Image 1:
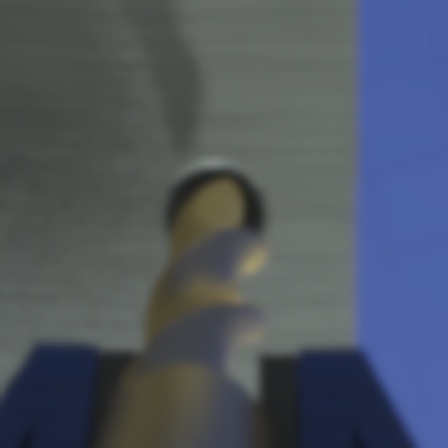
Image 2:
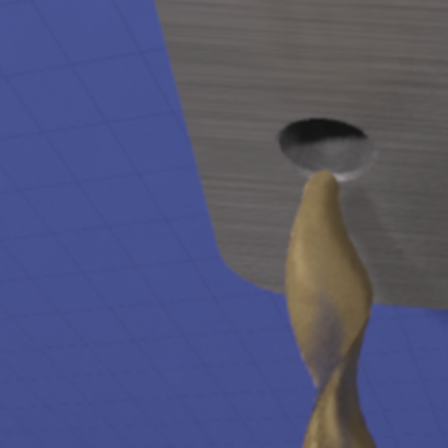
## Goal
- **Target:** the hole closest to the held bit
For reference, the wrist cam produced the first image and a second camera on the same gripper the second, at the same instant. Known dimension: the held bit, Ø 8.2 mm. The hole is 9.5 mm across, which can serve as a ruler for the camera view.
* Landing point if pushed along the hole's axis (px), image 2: [326, 151]
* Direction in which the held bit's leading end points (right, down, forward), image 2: [-0.08, -0.91, 0.41]
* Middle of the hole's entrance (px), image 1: [215, 214]
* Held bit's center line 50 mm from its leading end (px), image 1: [188, 422]
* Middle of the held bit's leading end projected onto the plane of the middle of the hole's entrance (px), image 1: [214, 214]
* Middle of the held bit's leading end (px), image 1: [222, 222]
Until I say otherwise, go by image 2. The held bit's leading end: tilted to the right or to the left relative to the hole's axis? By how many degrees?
Left, 9 deg
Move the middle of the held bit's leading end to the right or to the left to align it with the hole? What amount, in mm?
Left, 0.1 mm
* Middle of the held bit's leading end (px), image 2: [321, 197]
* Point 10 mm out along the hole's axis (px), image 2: [315, 238]
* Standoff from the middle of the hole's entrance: 5.3 mm
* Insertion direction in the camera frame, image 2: [0.10, -0.94, 0.34]
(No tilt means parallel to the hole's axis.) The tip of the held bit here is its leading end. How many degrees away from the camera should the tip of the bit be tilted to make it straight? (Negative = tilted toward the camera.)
-5°
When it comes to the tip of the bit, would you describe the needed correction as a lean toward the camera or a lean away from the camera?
Toward
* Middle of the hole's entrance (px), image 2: [325, 151]
